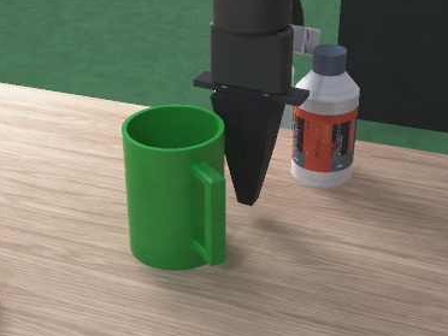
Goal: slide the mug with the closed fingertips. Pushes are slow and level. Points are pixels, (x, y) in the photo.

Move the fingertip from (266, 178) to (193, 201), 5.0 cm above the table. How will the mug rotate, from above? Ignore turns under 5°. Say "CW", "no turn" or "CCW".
CW
